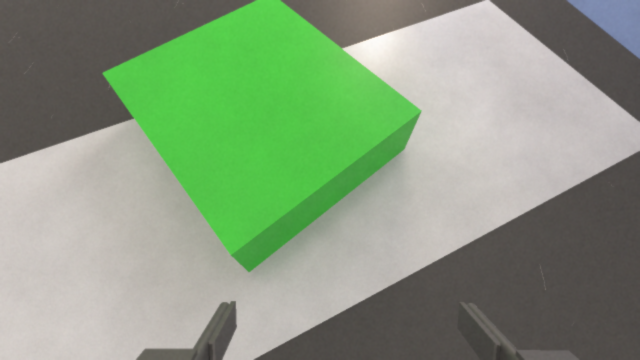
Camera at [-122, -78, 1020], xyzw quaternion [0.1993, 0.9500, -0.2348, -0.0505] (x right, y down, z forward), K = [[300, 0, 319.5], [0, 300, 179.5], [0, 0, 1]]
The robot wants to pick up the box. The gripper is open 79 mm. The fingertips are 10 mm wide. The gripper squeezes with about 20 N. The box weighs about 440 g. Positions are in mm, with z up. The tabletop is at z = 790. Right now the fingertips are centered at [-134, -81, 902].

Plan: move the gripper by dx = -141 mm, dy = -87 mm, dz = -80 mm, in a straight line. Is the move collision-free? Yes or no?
No

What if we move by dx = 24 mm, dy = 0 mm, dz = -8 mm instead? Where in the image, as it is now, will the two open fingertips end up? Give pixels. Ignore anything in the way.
[178, 344] and [393, 345]

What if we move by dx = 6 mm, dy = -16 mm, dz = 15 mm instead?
[195, 271] and [432, 272]

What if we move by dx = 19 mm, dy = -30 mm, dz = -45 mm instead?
[206, 277] and [358, 277]

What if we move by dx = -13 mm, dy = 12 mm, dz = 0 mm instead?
[281, 332] and [508, 333]

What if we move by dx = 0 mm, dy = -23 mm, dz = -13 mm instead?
[228, 263] and [414, 263]
